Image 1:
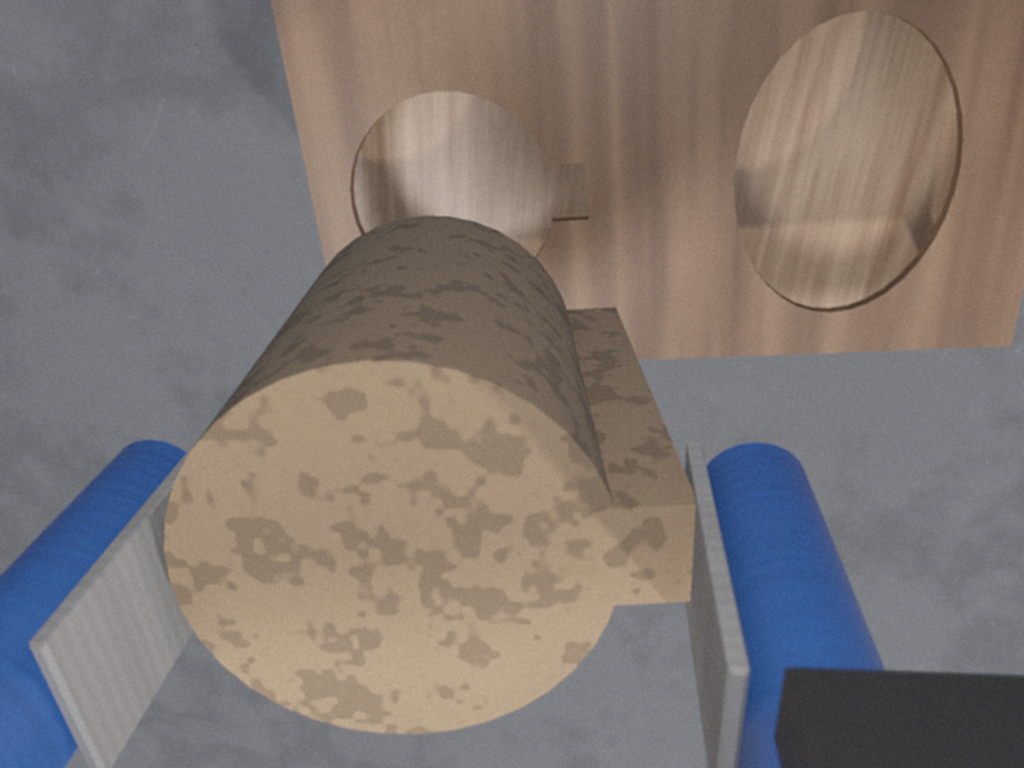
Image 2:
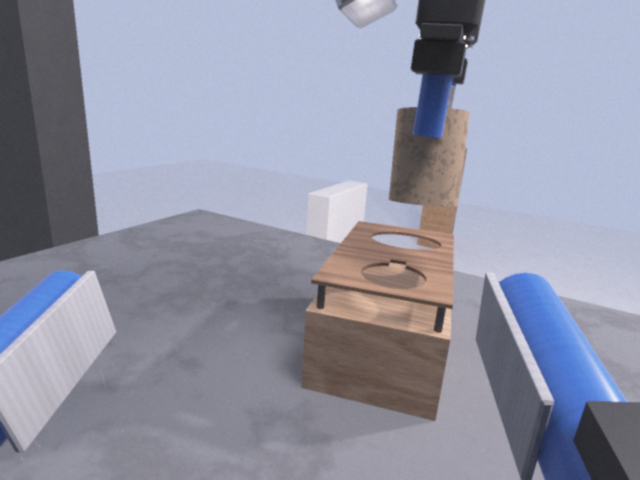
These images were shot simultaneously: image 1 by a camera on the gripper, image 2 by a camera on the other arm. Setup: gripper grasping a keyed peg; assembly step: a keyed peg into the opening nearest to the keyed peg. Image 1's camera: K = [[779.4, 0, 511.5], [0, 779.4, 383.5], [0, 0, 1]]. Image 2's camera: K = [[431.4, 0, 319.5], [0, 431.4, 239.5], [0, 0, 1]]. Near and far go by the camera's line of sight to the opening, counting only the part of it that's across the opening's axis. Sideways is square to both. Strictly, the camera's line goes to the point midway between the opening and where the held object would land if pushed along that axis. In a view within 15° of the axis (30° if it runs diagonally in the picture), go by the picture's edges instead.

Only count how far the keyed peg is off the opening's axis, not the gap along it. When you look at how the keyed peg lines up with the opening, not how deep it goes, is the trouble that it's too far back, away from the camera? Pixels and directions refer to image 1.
Yes

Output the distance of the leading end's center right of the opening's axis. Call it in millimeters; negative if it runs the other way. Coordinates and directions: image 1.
11

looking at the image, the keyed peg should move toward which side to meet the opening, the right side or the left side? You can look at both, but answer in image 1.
the left side

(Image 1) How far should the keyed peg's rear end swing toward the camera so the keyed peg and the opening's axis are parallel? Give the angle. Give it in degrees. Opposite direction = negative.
-6

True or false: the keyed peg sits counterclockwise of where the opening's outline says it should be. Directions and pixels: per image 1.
False.

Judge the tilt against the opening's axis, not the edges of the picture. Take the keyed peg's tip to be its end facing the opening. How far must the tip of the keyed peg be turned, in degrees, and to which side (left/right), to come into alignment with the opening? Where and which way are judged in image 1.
5 degrees, right

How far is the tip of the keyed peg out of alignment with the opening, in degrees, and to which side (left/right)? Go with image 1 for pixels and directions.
5 degrees, left
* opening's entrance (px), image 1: [451, 200]
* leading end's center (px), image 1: [438, 349]
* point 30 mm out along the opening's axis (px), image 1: [419, 244]
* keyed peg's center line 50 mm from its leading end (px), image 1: [400, 546]
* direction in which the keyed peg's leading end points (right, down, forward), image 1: [-0.01, -0.41, 0.91]
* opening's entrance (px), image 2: [393, 274]
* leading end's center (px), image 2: [422, 202]
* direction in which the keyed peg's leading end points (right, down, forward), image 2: [-0.06, 0.98, 0.19]
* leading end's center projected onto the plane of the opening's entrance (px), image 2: [412, 274]
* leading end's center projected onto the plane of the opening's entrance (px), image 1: [482, 253]

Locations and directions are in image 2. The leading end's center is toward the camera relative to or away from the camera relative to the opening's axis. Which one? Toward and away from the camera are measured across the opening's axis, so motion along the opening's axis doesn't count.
away

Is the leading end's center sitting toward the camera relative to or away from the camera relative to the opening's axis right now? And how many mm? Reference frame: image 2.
away, 5 mm
